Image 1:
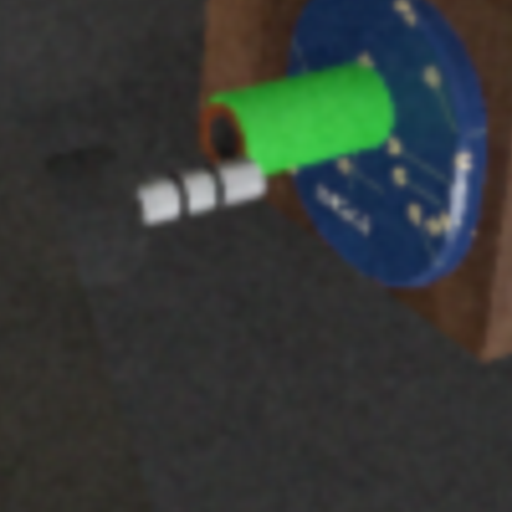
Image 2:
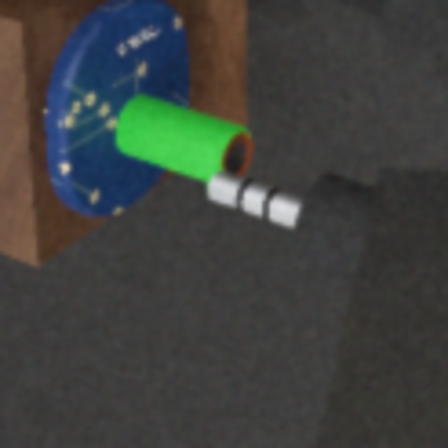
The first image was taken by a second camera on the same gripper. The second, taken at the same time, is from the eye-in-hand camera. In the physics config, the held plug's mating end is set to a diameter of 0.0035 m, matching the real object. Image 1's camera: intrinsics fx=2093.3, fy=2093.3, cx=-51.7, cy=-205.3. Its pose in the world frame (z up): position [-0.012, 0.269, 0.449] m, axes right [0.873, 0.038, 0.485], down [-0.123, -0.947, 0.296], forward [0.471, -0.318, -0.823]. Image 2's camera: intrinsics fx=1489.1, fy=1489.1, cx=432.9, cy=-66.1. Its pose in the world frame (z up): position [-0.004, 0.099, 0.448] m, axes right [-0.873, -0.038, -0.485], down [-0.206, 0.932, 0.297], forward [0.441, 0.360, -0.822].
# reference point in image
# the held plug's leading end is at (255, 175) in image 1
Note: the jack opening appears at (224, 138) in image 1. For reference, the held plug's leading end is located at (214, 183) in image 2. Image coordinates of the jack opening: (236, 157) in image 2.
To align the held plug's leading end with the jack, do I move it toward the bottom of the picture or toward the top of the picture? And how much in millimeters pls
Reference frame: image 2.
up, 3.6 mm
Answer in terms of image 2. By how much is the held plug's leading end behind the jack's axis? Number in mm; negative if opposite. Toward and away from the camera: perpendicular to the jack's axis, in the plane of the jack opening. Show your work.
Image 2: leading end at (214, 183), jack at (236, 157)
Image 1: leading end at (255, 175), jack at (224, 138)
Let g be the gap along the axis, d the offset away from image 2's camera, and s the offset downward in image 2
s ≈ 3.6 mm
In image 2 it looks -1.4 mm out along the axis: 0.86 g + 0.52 d - 0.01 s = -1.4
In image 1 it looks 3.4 mm across the axis (down is positive): -0.94 d - 0.35 s = 3.4
Solving: g = 1.4 mm, d = -5.0 mm
Answer: -5.0
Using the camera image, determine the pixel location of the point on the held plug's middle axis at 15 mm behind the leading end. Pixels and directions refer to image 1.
(99, 214)
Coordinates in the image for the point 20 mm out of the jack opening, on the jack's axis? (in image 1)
(19, 189)
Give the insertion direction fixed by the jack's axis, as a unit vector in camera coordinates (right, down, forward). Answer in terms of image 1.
[0.87, -0.12, 0.47]
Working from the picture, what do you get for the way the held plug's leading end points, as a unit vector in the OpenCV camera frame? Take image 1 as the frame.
[0.88, -0.12, 0.47]
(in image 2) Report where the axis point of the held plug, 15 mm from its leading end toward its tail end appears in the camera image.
(326, 222)
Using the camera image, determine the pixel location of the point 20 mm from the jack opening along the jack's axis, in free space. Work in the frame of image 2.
(383, 206)
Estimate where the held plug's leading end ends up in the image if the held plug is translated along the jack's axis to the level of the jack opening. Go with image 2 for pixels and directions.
(204, 180)
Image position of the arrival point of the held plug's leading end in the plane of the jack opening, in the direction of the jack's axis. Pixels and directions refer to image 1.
(269, 171)
